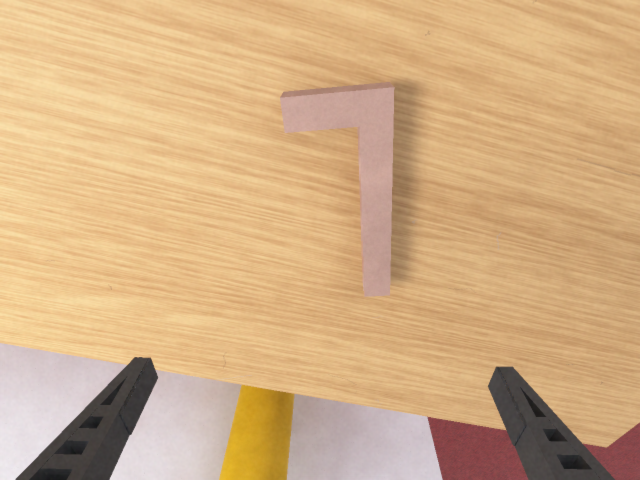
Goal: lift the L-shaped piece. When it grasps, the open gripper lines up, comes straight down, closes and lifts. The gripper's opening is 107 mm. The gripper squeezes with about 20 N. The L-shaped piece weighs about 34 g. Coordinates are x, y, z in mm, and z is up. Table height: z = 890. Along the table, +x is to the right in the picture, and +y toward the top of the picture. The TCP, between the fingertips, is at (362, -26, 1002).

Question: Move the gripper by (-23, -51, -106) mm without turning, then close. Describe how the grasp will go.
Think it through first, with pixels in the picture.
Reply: Open fingertips: (206, 281) and (371, 285)
Their height above the table: 6 mm
Way in: a finger hits the L-shaped piece at (373, 296).
Answer: A finger hits the L-shaped piece on the way in.
